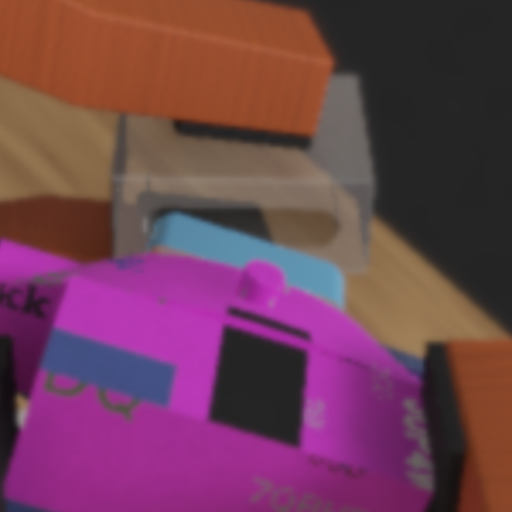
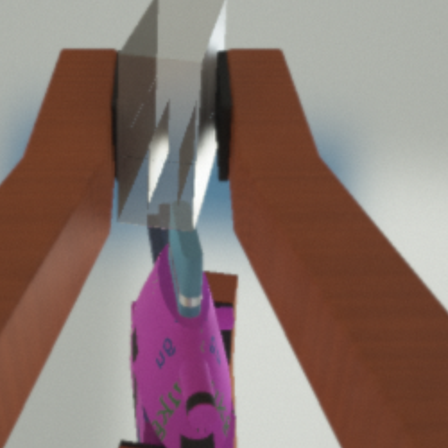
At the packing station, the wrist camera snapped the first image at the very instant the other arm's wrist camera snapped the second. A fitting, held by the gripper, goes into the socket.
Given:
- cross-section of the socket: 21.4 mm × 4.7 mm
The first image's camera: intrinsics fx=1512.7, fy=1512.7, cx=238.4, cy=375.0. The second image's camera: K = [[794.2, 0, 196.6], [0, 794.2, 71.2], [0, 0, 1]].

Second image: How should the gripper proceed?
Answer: Swing the fitting's tail end 5 degrees away from the camera, pivoting on its tip. Roll it 17 degrees counterclockwise, as seen from its tail end. Move the fitting 2.7 mm left. Then slide it straight in.
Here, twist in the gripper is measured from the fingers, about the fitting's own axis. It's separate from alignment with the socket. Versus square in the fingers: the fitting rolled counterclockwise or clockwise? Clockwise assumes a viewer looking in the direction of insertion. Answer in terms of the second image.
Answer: Clockwise
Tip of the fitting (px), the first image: (249, 251)
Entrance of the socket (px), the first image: (241, 227)
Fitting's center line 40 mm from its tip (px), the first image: (211, 497)
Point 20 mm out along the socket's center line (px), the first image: (242, 326)
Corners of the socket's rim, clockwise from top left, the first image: (144, 206), (338, 209), (336, 247), (145, 244)
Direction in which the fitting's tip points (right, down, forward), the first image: [0.08, -0.57, 0.82]
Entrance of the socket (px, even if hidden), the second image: (172, 179)
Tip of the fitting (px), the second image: (186, 227)
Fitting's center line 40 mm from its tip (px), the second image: (175, 412)
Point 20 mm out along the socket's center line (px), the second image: (168, 275)
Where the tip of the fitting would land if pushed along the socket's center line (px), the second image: (188, 178)
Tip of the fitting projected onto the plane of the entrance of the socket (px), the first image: (248, 205)
